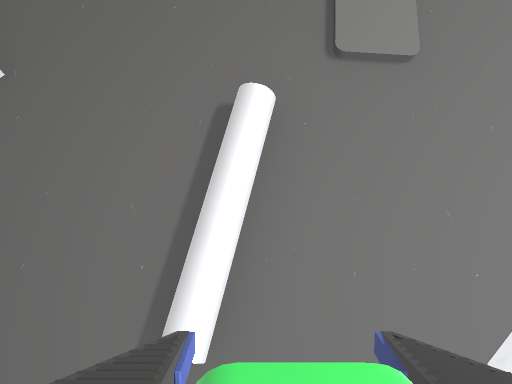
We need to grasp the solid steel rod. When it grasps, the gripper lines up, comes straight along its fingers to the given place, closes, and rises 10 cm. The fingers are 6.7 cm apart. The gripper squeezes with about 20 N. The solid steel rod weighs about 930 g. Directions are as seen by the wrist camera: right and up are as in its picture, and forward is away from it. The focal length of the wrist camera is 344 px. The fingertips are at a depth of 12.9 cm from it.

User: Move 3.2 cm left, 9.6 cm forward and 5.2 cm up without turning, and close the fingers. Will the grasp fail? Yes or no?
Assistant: Yes

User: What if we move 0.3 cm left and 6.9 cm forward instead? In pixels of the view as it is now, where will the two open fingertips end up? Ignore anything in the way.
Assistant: [210, 289] and [327, 289]

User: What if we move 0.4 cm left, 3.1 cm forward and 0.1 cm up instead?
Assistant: [197, 310] and [341, 310]

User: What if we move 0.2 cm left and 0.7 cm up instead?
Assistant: [189, 323] and [368, 323]

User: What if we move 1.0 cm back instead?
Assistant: [190, 353] and [383, 354]
